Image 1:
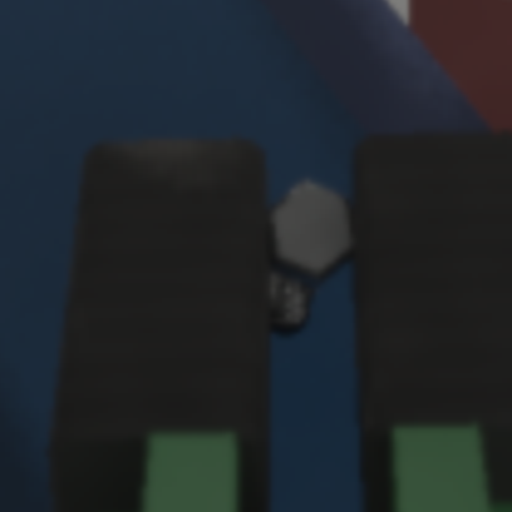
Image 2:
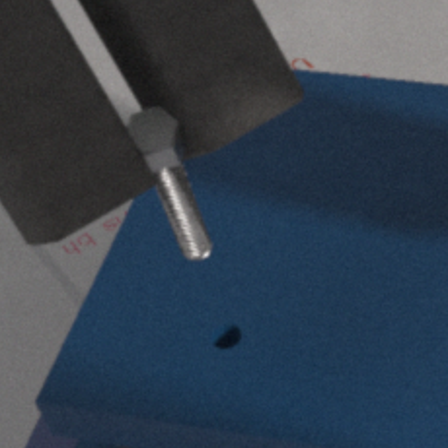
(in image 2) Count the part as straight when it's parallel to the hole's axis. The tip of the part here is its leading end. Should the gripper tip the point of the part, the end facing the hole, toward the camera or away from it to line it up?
Toward the camera
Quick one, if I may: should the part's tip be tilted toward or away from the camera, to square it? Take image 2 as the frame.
Toward
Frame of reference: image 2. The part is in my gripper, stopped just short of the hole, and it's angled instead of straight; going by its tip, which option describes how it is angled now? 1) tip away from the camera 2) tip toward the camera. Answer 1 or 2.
1
